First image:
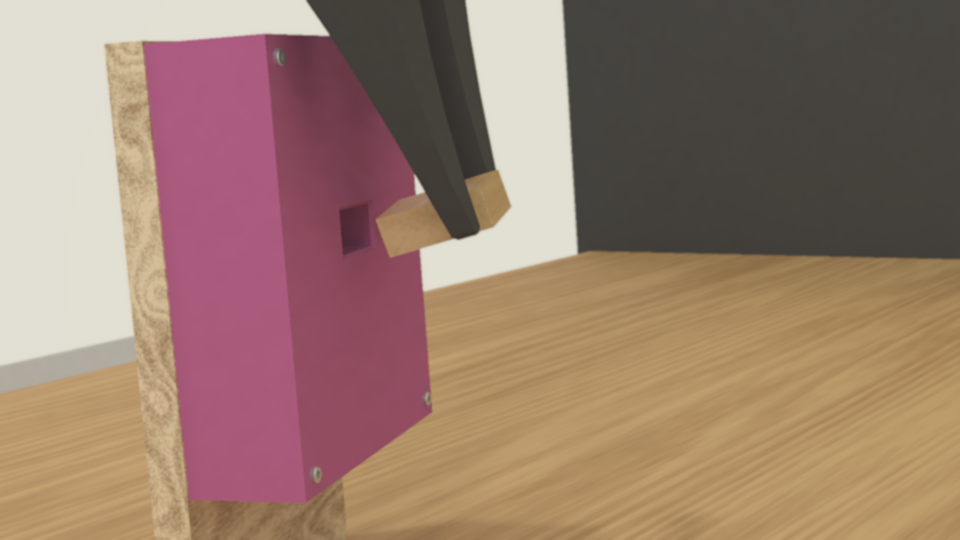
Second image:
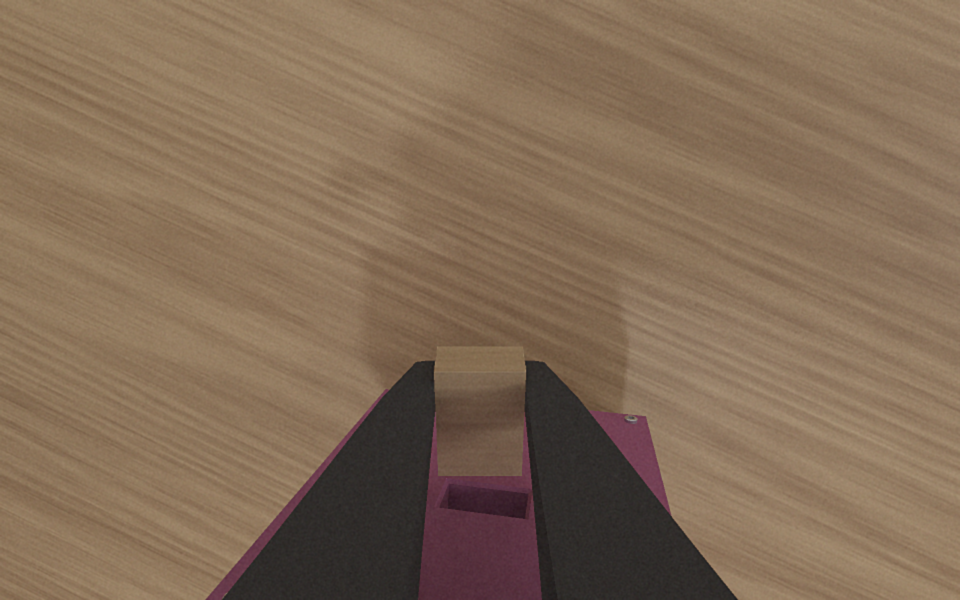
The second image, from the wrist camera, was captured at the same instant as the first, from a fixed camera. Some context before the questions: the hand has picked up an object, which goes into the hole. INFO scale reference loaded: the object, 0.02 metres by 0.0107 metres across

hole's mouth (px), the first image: (358, 228)
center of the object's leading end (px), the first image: (394, 228)
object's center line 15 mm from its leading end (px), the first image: (444, 213)
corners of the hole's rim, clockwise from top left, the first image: (340, 211), (371, 202), (374, 245), (344, 255)
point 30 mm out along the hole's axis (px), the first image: (464, 224)
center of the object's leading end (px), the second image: (480, 460)
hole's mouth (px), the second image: (485, 497)
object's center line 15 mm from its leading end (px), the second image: (480, 411)
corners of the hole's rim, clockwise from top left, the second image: (448, 480), (528, 490), (524, 516), (438, 505)
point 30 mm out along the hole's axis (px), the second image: (490, 384)
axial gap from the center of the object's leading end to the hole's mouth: 1.0 cm
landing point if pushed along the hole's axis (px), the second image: (478, 495)
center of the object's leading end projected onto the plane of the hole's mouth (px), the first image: (360, 229)
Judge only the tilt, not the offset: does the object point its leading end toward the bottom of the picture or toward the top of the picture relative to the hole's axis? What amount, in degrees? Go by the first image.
13.5° down
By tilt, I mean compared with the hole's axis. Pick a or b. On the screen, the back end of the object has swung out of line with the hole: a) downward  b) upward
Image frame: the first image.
b
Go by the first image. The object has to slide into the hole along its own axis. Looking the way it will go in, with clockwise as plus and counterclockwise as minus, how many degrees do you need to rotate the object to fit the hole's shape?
+9.6°
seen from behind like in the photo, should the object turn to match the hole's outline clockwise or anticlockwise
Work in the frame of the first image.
clockwise
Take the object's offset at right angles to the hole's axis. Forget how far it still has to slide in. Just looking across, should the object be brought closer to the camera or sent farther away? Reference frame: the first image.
closer
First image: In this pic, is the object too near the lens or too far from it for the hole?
Too far
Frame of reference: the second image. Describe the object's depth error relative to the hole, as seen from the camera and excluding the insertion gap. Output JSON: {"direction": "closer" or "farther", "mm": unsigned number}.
{"direction": "farther", "mm": 1}
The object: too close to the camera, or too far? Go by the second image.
Too far
